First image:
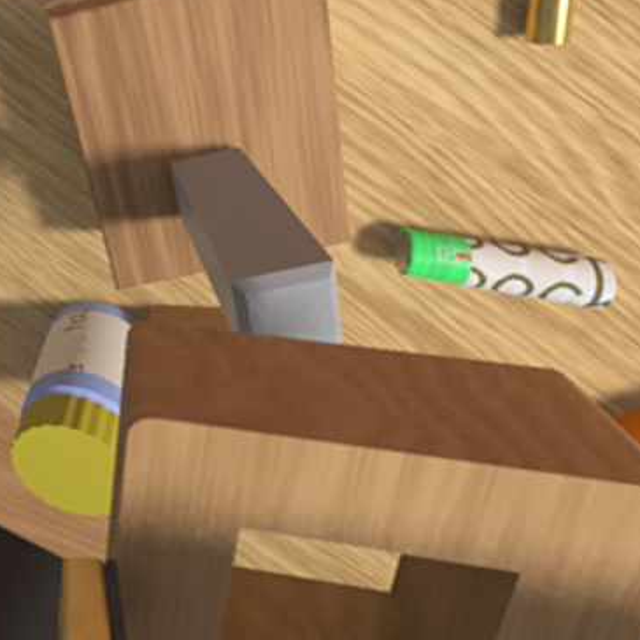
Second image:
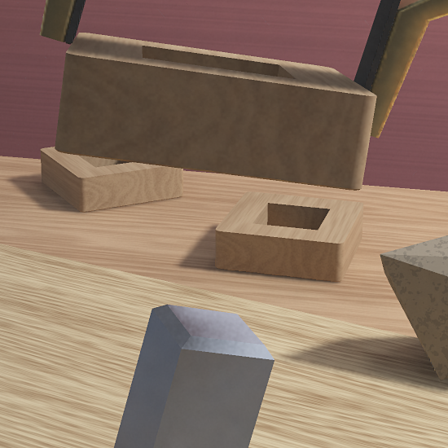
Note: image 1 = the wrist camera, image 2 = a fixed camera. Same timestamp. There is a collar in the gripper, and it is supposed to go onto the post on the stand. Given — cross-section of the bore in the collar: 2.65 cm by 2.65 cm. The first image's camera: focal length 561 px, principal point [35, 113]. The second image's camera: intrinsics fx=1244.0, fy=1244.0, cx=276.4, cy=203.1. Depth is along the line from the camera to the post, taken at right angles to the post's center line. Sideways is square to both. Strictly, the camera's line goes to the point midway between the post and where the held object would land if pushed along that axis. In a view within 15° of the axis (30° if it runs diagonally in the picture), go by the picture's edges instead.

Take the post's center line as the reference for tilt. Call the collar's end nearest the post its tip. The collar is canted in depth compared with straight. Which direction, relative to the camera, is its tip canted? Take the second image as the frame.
Toward the camera
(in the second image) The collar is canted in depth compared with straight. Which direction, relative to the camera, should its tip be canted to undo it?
Away from the camera
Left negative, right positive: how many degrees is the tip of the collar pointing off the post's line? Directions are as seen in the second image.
7°
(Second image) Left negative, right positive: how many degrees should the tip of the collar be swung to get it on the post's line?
-7°
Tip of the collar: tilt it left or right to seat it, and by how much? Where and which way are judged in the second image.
Left by 7°
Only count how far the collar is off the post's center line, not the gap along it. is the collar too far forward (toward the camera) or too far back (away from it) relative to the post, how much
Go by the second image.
too far forward, 4.4 mm
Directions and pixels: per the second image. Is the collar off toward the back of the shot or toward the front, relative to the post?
Toward the front
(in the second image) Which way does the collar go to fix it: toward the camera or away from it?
Away from the camera, 4.4 mm.
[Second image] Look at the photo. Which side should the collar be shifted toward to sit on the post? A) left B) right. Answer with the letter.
B
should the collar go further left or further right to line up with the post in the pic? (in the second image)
further right
